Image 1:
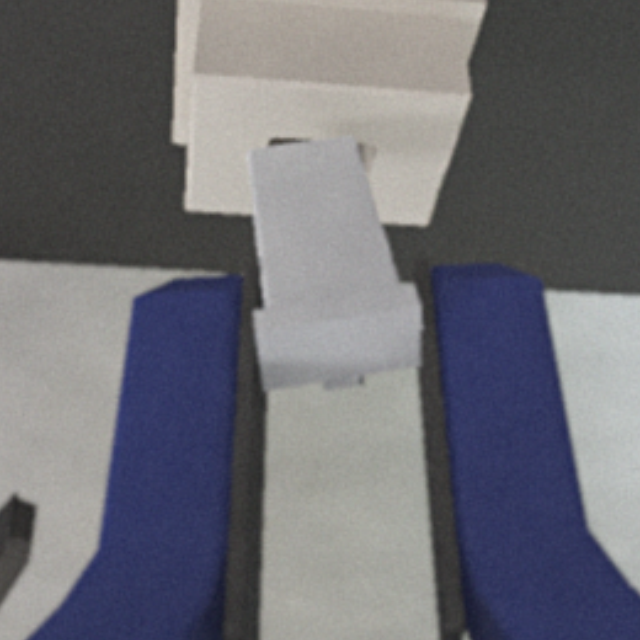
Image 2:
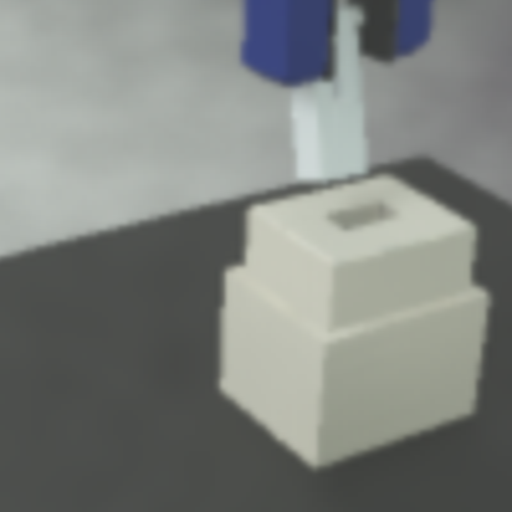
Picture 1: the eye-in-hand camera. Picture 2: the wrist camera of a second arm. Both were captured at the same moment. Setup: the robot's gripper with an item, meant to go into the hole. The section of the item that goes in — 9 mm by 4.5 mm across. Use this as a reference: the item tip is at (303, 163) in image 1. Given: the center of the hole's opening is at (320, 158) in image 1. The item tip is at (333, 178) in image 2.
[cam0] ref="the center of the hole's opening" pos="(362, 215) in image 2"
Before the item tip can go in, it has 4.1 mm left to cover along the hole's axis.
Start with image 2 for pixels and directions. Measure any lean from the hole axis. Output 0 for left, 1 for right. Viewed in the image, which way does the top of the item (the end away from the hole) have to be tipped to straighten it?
1

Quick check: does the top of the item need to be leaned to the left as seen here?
No.

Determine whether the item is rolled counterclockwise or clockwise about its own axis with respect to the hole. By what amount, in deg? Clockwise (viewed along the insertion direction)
Counterclockwise, 10 degrees

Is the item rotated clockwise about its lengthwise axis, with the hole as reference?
No

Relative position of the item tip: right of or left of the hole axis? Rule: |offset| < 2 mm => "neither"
Left

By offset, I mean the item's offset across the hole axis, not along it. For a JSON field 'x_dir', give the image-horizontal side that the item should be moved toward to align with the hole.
right

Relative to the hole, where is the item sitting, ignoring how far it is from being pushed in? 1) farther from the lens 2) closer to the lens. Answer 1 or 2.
1

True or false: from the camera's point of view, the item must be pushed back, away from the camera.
False

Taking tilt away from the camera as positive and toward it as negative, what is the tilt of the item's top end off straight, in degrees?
+19°

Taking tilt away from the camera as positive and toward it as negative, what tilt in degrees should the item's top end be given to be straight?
-19°
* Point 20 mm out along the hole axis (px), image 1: (321, 367)
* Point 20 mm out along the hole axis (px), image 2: (375, 72)
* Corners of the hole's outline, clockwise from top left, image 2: (321, 215), (379, 201), (403, 215), (345, 230)
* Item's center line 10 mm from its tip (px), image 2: (327, 102)
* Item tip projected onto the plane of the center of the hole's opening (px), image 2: (330, 206)
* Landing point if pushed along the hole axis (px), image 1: (303, 125)
